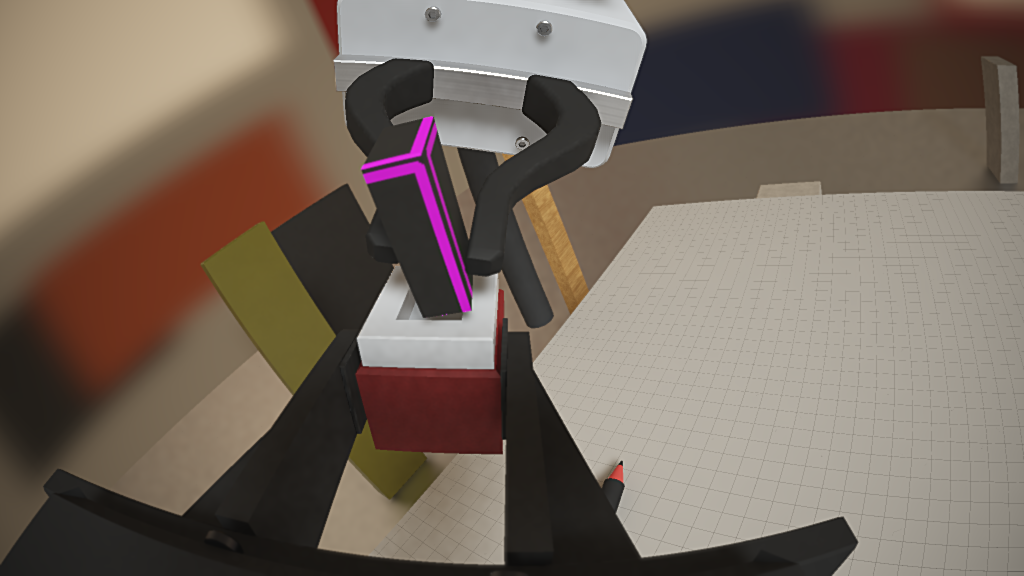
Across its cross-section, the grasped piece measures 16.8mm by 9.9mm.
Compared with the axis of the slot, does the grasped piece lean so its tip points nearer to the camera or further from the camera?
Further
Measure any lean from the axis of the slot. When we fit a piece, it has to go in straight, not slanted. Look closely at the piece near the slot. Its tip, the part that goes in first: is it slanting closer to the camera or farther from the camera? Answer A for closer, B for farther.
B
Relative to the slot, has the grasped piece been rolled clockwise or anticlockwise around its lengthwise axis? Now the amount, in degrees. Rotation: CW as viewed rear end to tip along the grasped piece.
1° anticlockwise
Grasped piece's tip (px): (450, 287)
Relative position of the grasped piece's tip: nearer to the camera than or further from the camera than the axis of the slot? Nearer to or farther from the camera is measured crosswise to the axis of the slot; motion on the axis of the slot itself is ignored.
Nearer
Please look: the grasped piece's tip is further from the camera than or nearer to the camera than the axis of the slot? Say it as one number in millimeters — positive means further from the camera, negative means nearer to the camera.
-6.9
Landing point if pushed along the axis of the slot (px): (451, 309)
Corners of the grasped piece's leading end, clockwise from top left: (431, 265), (474, 258), (472, 311), (423, 319)
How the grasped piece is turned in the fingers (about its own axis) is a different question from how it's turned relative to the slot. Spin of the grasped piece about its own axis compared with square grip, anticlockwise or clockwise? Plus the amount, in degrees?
5° anticlockwise
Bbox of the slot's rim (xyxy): [395, 276, 470, 320]
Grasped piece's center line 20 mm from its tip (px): (422, 206)
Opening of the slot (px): (435, 296)
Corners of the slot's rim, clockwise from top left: (414, 276), (470, 276), (461, 320), (395, 319)
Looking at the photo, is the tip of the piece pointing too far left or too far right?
It's pointing too far right.
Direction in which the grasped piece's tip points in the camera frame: [0.17, 0.73, 0.66]
